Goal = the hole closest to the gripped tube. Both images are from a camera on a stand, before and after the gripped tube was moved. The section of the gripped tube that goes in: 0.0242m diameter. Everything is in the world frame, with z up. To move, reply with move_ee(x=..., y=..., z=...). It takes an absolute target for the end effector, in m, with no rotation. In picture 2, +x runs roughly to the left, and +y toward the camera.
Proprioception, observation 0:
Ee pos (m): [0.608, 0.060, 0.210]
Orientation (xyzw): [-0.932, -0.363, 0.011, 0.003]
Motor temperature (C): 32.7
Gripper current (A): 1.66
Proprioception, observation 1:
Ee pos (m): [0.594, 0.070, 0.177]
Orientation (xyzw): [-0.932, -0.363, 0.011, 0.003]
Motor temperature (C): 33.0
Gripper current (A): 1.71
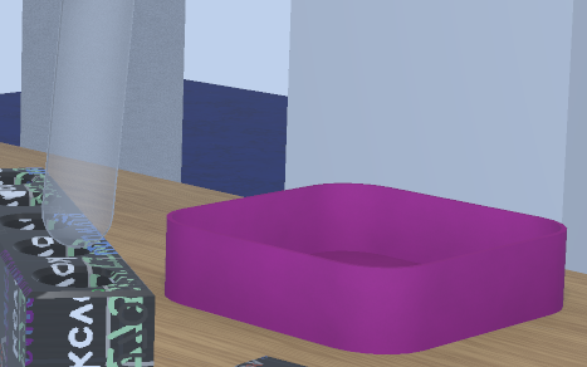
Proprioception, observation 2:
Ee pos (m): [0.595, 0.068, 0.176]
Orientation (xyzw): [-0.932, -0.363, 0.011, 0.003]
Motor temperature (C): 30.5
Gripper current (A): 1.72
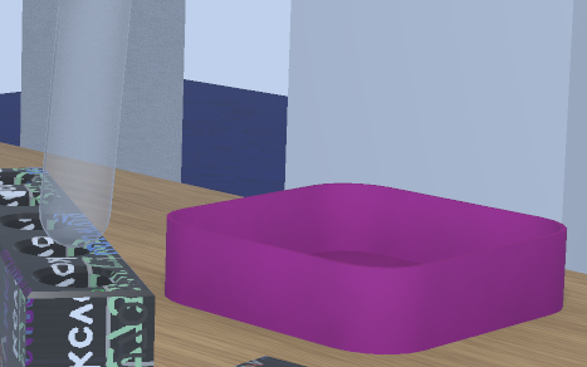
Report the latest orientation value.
[-0.932, -0.363, 0.011, 0.003]

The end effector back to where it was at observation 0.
move_ee(x=0.608, y=0.060, z=0.210)
